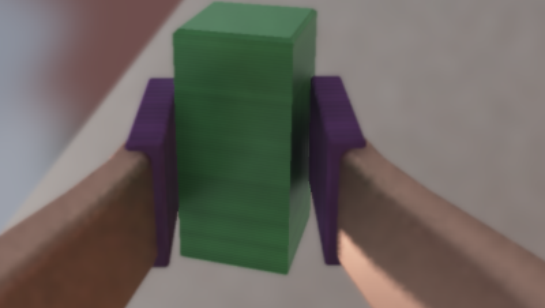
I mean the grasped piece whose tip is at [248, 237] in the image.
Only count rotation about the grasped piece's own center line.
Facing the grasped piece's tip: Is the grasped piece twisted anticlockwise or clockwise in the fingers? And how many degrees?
Anticlockwise, 16 degrees

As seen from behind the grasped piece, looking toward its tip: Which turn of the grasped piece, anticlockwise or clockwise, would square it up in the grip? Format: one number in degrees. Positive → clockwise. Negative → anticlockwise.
-16

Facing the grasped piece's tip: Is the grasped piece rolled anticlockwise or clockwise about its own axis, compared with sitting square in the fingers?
Anticlockwise

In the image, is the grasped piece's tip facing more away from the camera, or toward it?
Away
